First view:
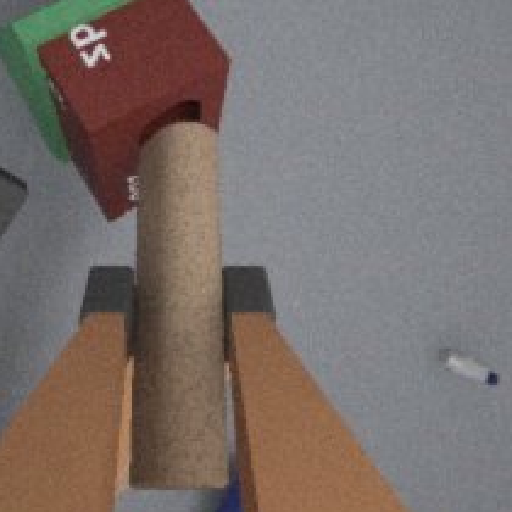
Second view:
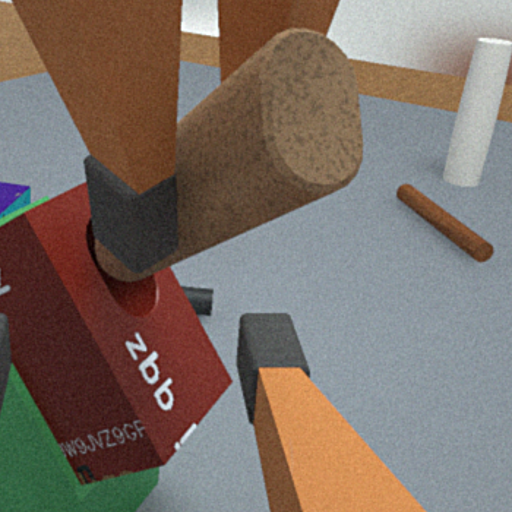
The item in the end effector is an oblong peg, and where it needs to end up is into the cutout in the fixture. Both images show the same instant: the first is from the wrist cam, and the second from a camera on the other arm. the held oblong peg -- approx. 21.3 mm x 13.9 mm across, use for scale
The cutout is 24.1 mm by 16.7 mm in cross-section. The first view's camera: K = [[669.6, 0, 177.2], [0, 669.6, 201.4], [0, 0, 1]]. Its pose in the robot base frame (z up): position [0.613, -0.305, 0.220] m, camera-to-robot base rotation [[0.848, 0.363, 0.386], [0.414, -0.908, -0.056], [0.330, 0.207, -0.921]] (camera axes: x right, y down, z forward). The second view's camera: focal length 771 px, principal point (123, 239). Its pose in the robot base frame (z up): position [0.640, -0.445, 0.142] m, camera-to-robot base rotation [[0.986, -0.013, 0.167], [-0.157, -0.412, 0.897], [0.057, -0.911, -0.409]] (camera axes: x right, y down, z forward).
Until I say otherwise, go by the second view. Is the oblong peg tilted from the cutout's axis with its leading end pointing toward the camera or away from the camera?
Away
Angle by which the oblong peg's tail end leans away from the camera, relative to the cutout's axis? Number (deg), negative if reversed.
-31
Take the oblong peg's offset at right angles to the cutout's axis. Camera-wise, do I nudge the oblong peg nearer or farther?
farther
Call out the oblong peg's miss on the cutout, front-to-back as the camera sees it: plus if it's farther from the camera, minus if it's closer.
-2 mm
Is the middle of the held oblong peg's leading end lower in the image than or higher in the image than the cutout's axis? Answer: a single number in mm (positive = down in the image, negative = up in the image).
-6
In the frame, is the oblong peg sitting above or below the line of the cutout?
Above
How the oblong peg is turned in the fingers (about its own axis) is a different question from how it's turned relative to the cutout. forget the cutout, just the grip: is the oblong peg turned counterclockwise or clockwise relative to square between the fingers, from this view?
clockwise
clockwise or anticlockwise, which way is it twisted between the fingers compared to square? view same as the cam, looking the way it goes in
clockwise
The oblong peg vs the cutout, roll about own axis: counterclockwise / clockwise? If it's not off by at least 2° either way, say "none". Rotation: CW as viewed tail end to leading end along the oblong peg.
Clockwise
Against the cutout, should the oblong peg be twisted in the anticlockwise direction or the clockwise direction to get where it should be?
anticlockwise
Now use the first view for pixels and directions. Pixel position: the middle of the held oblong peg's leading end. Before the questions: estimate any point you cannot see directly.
(177, 143)
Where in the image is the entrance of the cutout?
(170, 131)
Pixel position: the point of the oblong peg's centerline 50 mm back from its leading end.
(177, 367)
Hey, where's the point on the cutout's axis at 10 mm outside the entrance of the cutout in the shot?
(192, 165)
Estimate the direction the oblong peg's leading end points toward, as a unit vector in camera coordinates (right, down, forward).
[0.00, -0.90, 0.43]
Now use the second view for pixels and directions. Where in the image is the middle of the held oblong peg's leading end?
(125, 231)
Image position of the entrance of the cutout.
(123, 263)
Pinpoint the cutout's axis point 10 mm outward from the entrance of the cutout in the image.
(158, 247)
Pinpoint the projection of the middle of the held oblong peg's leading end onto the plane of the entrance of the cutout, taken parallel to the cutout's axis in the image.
(105, 241)
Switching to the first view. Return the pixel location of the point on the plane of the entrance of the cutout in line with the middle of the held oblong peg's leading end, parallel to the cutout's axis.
(164, 123)
